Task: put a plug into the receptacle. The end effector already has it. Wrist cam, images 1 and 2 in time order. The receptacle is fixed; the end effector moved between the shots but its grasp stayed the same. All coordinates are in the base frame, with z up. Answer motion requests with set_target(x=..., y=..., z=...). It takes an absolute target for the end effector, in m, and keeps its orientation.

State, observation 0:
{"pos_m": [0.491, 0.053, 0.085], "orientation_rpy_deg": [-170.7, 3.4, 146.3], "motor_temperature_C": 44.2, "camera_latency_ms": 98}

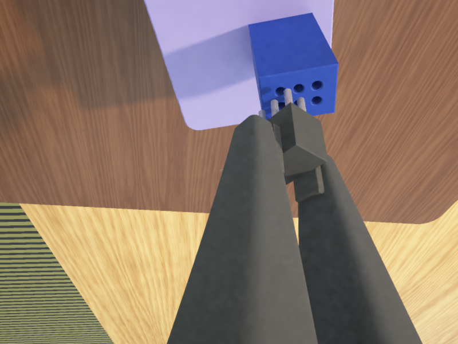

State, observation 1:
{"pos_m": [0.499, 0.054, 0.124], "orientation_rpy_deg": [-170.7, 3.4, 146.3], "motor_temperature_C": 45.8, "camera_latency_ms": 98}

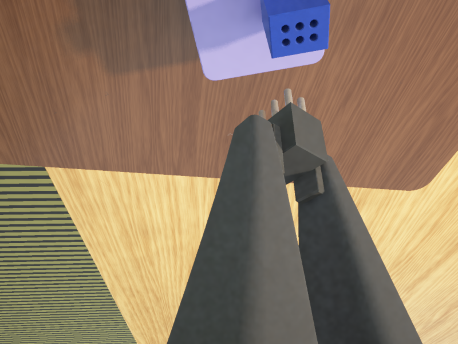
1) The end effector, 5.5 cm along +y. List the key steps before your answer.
Now at [0.499, 0.054, 0.124]
Move by [0.000, 0.055, 0.000]
x: 0.499 + 0.000 = 0.499
y: 0.054 + 0.055 = 0.109
z: 0.124 + 0.000 = 0.124
=> set_target(x=0.499, y=0.109, z=0.124)
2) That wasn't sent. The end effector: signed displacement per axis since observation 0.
[0.008, 0.001, 0.039]
